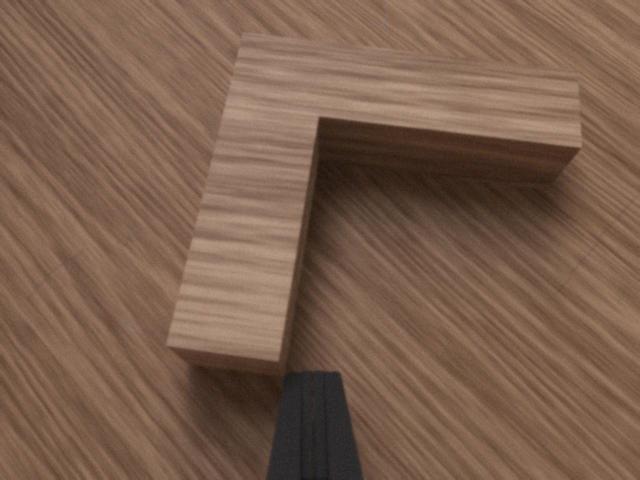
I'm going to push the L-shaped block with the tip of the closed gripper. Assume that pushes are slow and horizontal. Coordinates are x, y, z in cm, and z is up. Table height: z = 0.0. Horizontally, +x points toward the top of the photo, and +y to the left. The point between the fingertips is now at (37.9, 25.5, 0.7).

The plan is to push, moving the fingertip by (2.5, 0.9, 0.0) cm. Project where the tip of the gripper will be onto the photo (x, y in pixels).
(275, 275)

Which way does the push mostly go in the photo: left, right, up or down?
up

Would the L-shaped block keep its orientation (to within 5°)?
No.
